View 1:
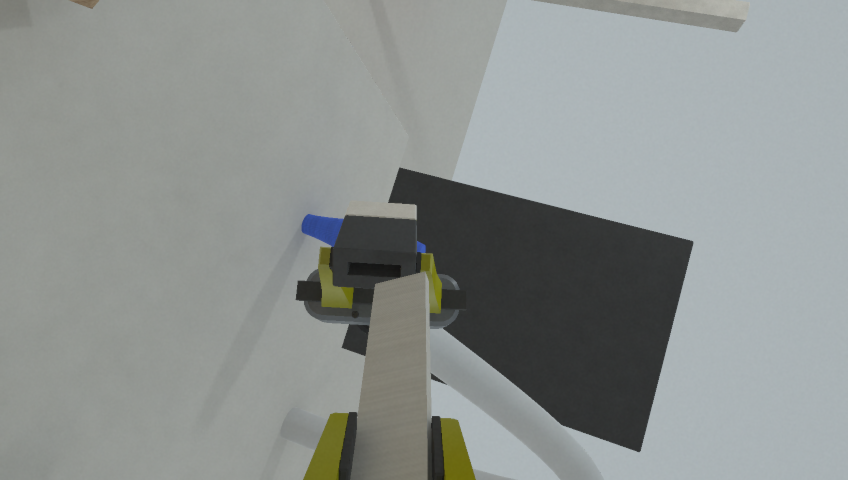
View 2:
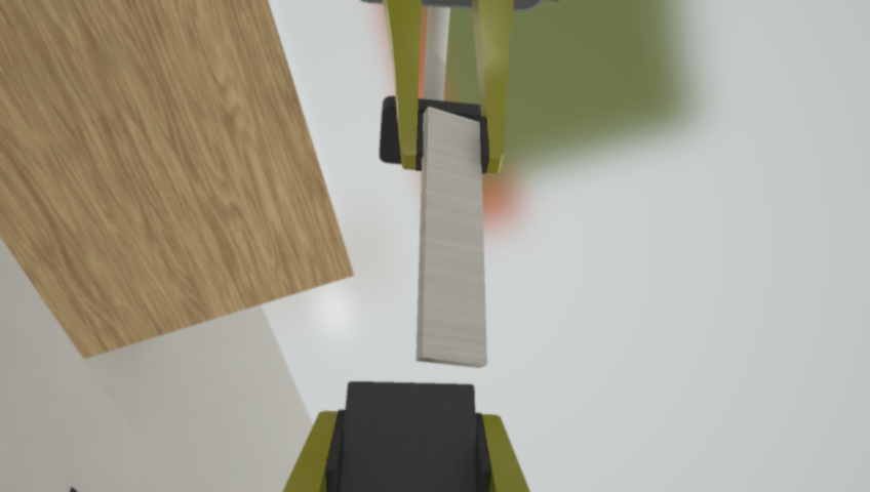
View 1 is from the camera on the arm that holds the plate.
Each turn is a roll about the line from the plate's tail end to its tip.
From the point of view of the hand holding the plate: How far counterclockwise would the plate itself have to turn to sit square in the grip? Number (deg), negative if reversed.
-21

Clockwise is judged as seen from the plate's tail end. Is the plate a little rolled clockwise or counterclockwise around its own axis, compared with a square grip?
Counterclockwise
